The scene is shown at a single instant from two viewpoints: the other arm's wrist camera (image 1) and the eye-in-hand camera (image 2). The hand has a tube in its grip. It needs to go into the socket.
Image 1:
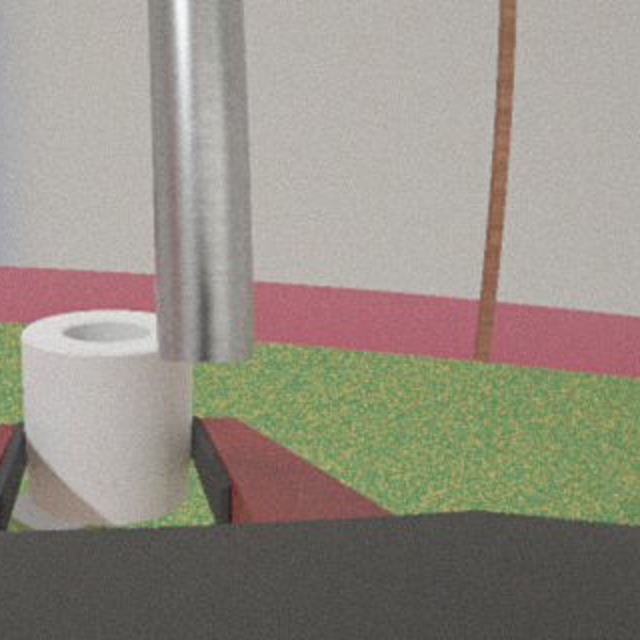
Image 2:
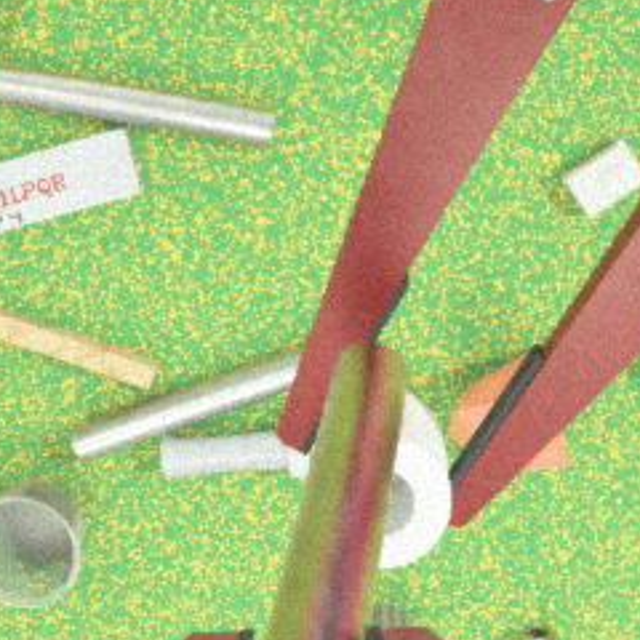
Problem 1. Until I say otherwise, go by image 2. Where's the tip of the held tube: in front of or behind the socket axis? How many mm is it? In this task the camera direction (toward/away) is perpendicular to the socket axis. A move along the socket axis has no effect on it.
25.0 mm in front

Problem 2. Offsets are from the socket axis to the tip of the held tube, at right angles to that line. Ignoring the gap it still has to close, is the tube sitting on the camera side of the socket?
Yes

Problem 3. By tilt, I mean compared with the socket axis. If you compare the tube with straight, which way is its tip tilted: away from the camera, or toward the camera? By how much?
Toward the camera, 11.1 degrees

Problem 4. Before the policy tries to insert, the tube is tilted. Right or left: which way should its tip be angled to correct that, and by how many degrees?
Left, 5.3 degrees

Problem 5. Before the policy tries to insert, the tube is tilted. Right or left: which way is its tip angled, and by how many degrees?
Right, 5.3 degrees
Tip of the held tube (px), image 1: (205, 358)
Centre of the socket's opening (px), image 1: (107, 330)
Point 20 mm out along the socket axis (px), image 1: (105, 201)
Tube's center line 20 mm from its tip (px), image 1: (202, 208)
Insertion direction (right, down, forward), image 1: [0.01, 0.94, 0.33]
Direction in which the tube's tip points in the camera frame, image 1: [0.02, 0.99, 0.12]
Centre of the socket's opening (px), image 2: (377, 504)
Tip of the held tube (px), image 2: (371, 374)
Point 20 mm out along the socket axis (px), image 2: (376, 553)
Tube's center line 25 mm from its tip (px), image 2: (355, 453)
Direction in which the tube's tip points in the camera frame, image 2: [0.13, -0.63, 0.76]
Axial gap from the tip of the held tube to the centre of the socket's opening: 1.5 mm
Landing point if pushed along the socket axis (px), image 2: (371, 372)
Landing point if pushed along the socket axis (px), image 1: (205, 369)
